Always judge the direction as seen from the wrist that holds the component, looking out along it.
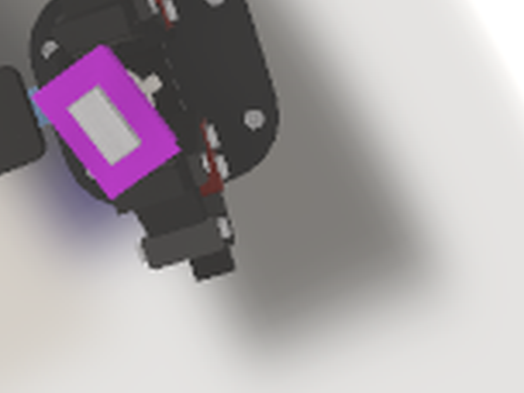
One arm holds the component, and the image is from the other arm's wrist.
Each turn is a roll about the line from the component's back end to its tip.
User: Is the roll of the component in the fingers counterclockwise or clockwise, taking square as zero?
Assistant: Clockwise
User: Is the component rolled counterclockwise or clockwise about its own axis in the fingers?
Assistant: Clockwise
